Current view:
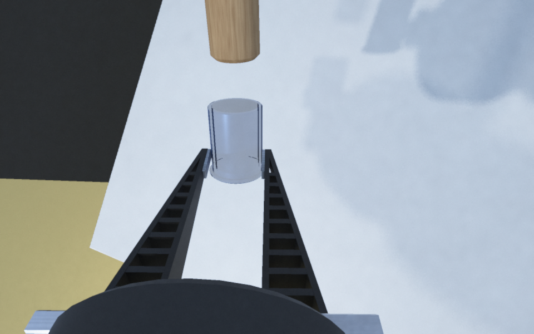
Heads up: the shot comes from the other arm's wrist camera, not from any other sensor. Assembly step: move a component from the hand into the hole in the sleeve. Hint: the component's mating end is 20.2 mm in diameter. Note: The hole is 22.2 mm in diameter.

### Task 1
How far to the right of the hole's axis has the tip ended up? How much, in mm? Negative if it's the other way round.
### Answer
1.0
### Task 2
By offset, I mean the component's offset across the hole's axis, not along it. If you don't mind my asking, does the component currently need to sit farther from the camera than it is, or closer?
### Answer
farther
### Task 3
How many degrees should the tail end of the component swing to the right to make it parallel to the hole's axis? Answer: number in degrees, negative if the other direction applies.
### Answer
2
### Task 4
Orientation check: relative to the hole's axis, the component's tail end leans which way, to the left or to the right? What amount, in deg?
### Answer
left, 2°
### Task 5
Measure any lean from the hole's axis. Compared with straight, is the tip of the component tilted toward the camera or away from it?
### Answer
The tip is tilted 5° away from the camera.
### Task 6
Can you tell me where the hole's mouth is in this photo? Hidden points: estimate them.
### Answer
(235, 105)
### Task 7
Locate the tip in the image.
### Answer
(235, 57)
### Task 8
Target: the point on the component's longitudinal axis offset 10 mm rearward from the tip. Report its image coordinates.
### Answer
(233, 31)
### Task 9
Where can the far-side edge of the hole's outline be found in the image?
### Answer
(235, 98)
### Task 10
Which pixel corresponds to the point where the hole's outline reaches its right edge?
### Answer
(258, 104)
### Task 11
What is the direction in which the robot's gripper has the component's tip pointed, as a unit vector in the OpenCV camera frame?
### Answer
[0.01, 0.84, 0.55]
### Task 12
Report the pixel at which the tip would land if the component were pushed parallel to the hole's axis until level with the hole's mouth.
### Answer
(237, 111)
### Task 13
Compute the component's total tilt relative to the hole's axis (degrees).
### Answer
5°
